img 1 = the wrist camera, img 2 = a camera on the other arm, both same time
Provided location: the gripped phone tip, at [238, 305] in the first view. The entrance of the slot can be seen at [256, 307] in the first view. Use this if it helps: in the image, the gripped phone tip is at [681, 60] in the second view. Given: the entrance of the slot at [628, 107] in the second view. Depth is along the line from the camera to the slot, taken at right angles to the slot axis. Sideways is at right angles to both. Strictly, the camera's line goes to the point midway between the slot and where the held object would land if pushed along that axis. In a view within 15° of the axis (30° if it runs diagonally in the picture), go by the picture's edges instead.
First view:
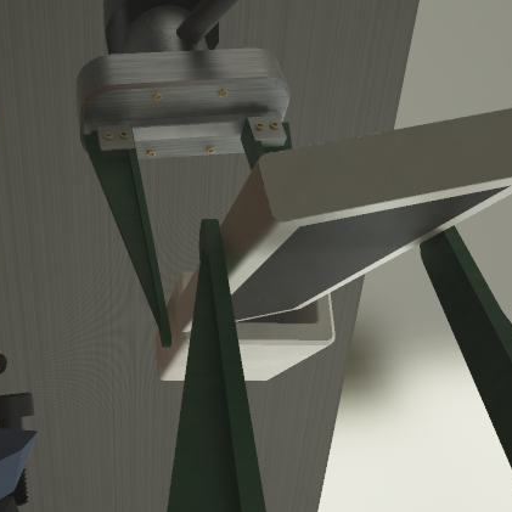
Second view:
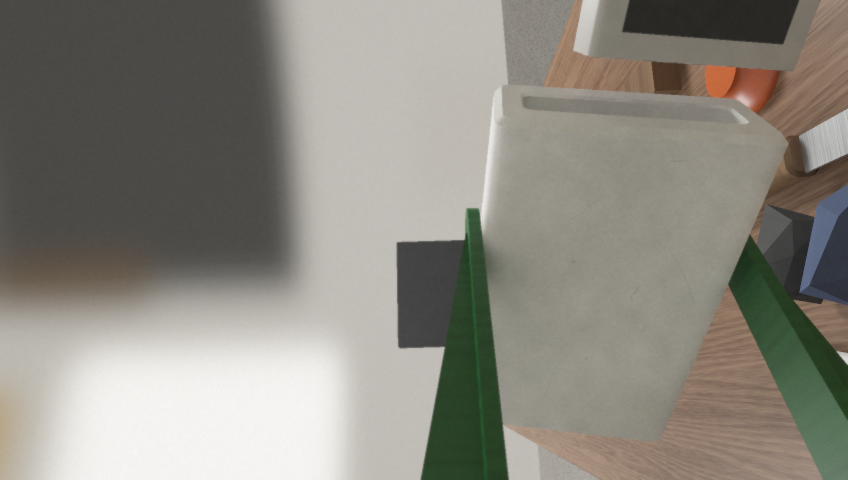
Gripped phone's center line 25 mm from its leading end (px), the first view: [253, 293]
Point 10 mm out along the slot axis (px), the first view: [263, 300]
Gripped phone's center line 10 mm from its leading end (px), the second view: [696, 9]
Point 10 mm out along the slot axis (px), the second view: [640, 60]
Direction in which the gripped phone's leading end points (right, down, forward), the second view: [-0.08, 0.89, 0.45]
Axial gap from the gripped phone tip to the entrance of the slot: 10.1 mm
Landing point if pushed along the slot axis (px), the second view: [668, 107]
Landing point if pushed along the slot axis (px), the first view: [233, 312]
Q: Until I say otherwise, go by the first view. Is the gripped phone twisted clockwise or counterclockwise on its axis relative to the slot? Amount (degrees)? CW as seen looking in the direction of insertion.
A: 12° counterclockwise
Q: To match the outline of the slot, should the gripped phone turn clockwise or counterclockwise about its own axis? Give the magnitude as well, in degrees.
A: 12° clockwise
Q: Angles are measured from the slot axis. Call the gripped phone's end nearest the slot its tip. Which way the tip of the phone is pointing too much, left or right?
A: It points too much to the right.
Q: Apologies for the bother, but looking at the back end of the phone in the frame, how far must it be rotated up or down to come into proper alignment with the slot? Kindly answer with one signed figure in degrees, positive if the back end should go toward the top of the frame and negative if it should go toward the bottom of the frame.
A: +6°
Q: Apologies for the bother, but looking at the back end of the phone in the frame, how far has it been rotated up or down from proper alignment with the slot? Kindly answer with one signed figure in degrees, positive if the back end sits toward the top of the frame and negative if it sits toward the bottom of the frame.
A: -6°
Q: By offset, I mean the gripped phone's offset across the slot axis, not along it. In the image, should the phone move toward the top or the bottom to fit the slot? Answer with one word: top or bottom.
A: top
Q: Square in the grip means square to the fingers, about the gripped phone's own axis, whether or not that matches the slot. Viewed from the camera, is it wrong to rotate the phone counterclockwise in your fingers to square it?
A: Yes
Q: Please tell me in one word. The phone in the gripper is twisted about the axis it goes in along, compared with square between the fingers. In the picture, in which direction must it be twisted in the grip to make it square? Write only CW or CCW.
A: CW
